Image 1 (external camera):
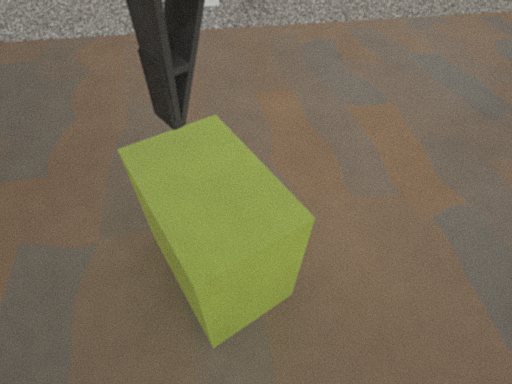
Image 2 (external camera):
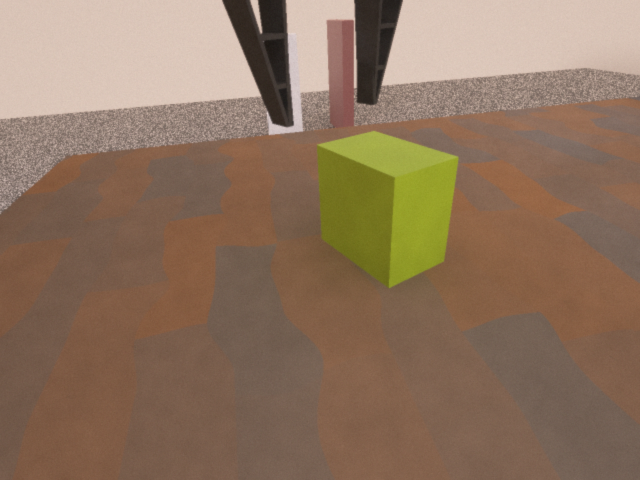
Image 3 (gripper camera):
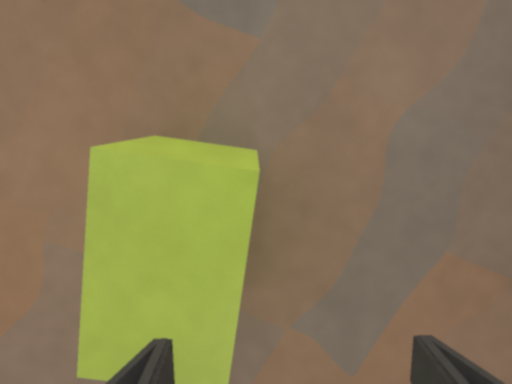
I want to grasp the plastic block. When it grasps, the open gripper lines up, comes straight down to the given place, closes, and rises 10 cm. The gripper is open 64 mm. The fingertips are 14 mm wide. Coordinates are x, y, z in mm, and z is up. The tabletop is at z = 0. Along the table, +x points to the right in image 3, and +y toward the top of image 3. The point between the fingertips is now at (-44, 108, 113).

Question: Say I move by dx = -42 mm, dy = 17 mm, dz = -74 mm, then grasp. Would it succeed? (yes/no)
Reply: yes

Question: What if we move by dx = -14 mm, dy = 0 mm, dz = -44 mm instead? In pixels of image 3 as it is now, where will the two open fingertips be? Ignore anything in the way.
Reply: (160, 289) and (326, 287)

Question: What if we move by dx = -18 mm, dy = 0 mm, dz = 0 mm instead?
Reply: (106, 361) and (343, 358)

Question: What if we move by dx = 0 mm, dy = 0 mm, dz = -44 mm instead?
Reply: (197, 288) and (363, 286)
